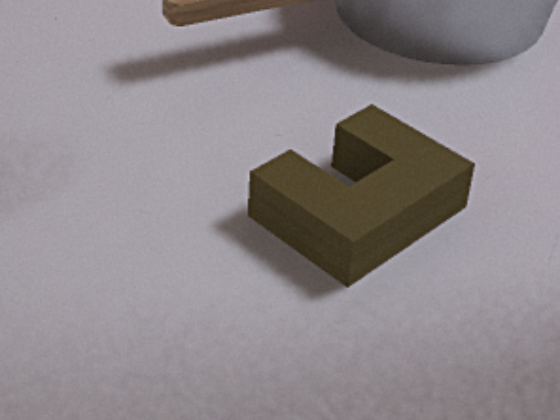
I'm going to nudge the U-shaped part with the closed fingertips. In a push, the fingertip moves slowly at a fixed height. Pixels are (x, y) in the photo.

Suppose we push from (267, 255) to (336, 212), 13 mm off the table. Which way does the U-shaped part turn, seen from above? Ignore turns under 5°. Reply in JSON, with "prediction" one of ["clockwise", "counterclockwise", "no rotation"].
{"prediction": "no rotation"}
